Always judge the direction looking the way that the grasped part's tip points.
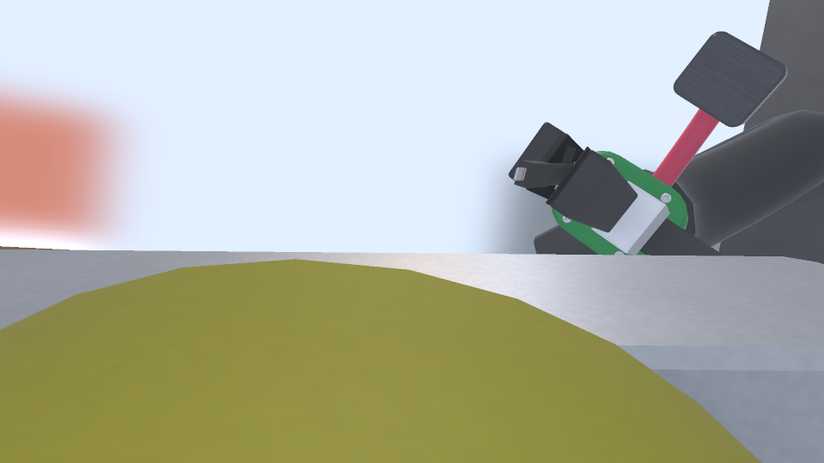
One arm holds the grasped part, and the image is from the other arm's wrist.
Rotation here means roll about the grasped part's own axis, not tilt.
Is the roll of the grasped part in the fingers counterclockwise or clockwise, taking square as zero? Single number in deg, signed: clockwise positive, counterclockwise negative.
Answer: 16.9
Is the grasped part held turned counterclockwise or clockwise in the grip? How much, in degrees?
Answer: 16.9° clockwise
